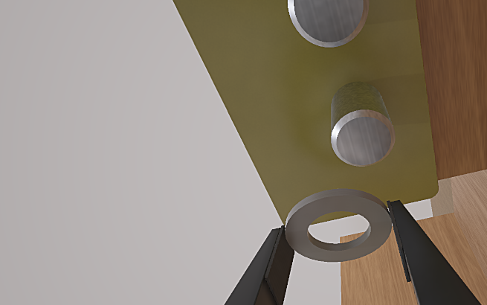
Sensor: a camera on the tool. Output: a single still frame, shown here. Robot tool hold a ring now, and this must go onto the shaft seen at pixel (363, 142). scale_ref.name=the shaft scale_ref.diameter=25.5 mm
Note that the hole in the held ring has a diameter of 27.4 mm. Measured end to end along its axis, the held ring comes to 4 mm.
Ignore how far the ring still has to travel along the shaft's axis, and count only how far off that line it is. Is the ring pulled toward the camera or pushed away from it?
pushed
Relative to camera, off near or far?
Far
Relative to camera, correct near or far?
Near
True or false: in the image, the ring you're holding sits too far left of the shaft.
True
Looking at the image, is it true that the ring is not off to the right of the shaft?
Yes
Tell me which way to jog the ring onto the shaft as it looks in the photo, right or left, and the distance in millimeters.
Right, 13 millimeters
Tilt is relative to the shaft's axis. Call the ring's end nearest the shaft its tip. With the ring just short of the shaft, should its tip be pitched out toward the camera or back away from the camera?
Back away from the camera
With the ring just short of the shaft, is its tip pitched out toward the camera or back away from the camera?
Out toward the camera
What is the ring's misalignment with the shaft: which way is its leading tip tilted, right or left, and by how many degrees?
Left, 2 degrees
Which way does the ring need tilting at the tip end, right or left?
Right
